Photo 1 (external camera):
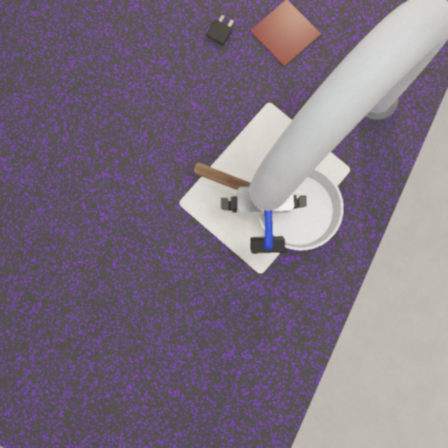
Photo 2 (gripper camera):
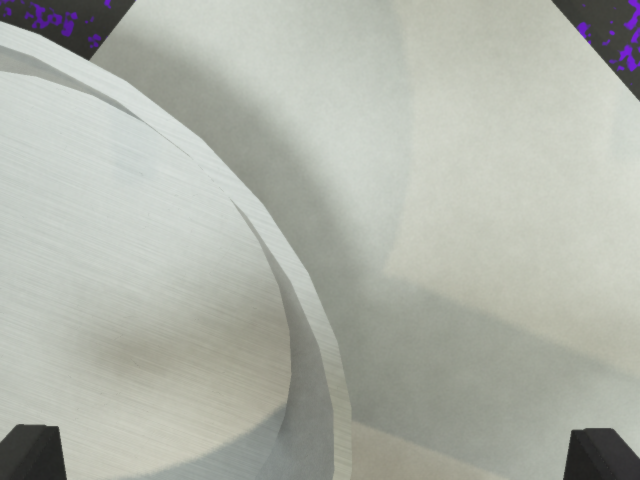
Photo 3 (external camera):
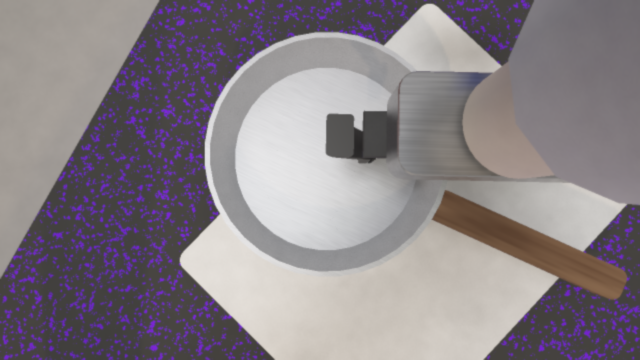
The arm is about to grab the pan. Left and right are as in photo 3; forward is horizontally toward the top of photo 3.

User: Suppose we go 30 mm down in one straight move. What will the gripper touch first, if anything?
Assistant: Nothing
